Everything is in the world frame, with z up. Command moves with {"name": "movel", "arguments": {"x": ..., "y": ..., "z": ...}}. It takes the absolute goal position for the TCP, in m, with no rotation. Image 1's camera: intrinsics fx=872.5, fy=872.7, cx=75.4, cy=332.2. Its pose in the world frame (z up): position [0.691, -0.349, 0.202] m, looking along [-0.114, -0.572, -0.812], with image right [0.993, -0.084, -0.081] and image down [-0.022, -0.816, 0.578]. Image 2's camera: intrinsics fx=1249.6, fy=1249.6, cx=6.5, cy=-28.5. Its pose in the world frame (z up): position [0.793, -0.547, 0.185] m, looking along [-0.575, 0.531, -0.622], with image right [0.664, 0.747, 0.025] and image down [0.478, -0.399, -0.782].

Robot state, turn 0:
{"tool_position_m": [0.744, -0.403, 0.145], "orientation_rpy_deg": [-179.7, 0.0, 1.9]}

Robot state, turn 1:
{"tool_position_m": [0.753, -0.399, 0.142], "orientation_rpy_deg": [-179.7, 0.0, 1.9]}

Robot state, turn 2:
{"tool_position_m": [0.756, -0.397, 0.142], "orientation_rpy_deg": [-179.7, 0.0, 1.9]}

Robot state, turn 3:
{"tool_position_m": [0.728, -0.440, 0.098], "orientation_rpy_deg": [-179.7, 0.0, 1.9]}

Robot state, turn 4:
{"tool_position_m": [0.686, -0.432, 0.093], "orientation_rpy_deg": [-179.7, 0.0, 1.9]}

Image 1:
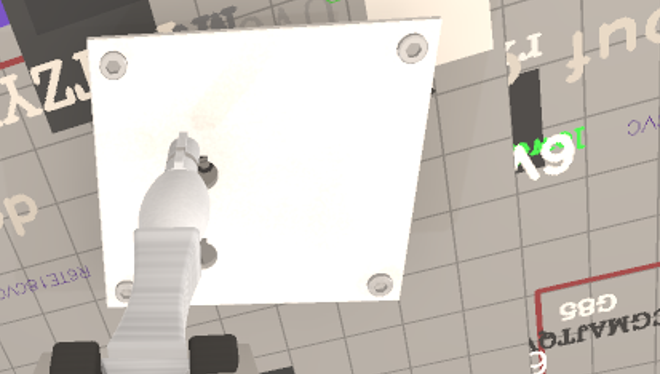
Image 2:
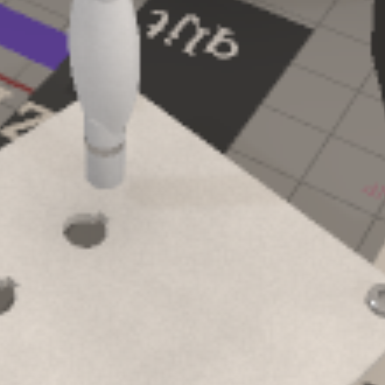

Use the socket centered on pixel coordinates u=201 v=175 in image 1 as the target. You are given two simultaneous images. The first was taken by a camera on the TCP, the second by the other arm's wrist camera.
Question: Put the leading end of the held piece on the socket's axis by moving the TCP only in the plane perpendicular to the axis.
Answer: {"name": "movel", "arguments": {"x": 0.690, "y": -0.441, "z": 0.093}}
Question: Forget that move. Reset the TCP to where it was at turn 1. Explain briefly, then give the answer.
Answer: Now at [0.686, -0.432, 0.093]
Move by [0.067, 0.033, 0.049]
x: 0.686 + 0.067 = 0.753
y: -0.432 + 0.033 = -0.399
z: 0.093 + 0.049 = 0.142
Answer: {"name": "movel", "arguments": {"x": 0.753, "y": -0.399, "z": 0.142}}
